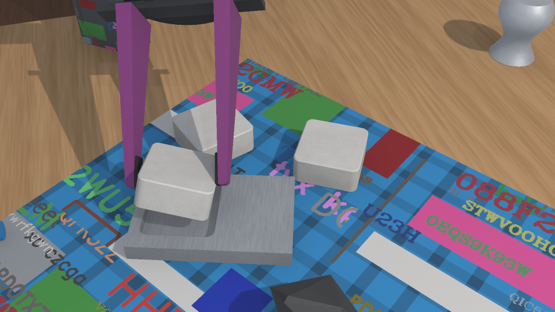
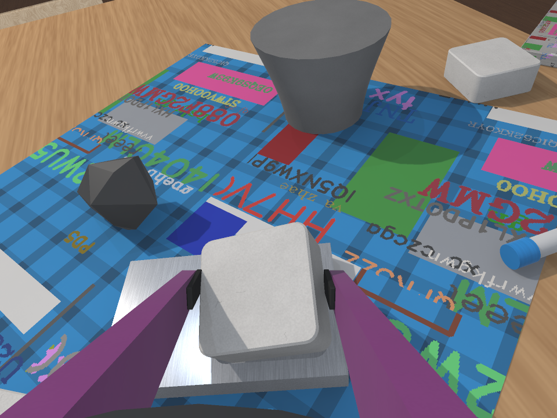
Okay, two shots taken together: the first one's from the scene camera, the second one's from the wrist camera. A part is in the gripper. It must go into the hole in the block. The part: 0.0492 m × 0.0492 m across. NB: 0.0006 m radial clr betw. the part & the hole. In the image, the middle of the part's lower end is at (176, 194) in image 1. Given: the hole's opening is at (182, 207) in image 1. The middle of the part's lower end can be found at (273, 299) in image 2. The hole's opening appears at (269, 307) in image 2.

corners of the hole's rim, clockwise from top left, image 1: (153, 179), (222, 181), (213, 237), (137, 234)
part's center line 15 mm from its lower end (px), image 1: (180, 176)
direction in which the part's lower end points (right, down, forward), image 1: [-0.24, 0.84, 0.48]
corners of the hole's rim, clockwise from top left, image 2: (221, 268), (318, 259), (329, 356), (212, 364)
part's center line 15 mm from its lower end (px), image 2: (260, 291)
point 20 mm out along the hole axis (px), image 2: (263, 285)
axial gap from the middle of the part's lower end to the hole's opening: 10.7 mm
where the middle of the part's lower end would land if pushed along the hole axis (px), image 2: (276, 311)
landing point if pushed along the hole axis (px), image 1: (178, 204)

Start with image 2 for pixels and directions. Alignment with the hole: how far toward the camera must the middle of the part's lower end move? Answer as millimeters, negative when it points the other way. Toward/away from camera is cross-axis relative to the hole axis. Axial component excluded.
-2.8

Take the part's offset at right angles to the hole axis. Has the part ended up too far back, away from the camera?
No

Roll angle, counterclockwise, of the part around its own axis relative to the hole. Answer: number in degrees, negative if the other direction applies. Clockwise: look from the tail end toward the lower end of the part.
-1

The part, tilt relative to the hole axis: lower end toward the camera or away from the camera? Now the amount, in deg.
11° away

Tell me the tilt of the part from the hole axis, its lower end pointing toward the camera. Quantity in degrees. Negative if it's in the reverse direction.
-11

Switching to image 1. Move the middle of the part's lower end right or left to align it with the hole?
right
